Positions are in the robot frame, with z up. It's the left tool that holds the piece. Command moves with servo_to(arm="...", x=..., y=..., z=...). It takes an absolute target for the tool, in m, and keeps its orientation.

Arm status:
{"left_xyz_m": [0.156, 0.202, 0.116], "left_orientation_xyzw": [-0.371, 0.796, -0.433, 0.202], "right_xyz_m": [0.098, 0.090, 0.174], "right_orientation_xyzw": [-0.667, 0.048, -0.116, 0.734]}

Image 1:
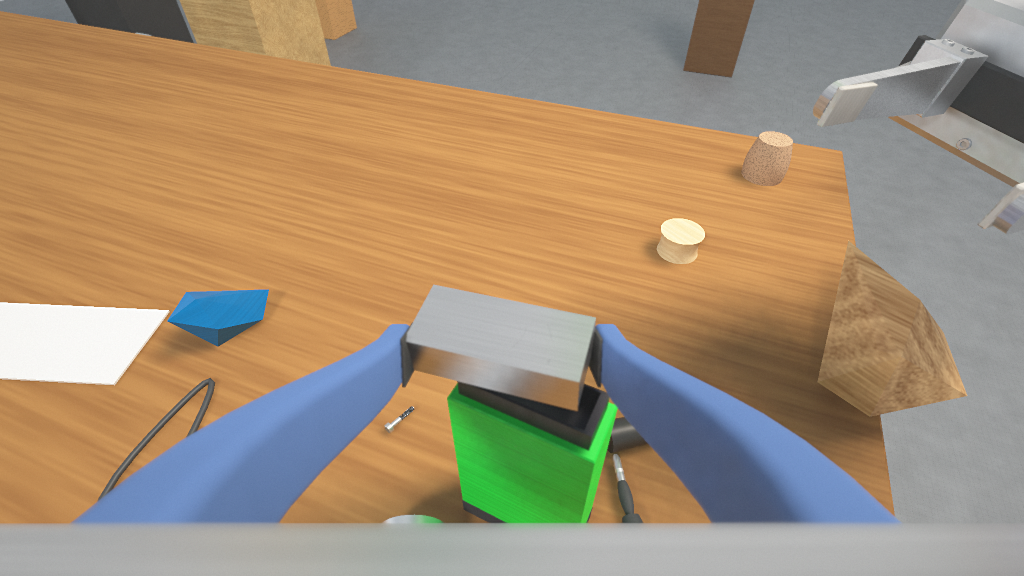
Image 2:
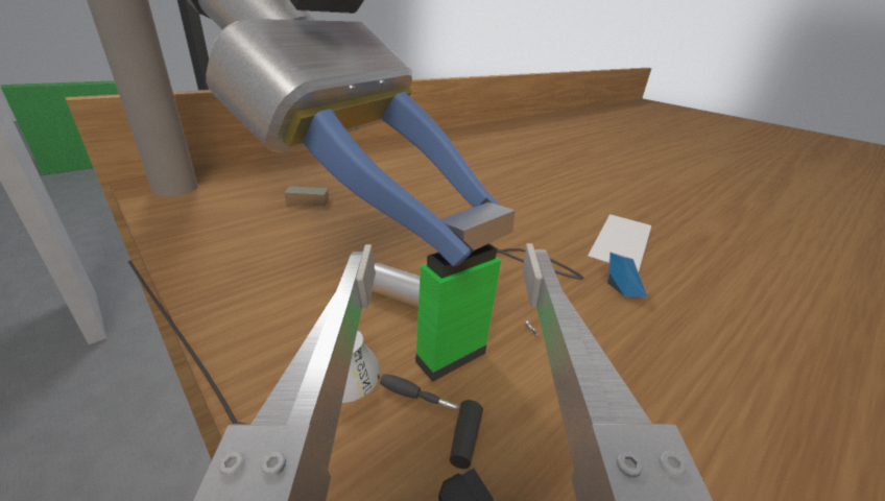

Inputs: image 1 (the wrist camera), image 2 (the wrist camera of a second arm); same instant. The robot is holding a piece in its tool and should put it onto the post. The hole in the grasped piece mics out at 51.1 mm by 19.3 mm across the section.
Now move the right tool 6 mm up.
servo_to(arm="right", x=0.098, y=0.090, z=0.180)
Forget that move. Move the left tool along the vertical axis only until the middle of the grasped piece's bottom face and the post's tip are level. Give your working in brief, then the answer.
Now at [0.156, 0.202, 0.116]
Move by [0.000, 0.000, -0.008]
x: 0.156 + 0.000 = 0.156
y: 0.202 + 0.000 = 0.202
z: 0.116 - 0.008 = 0.108
Answer: servo_to(arm="left", x=0.156, y=0.202, z=0.108)
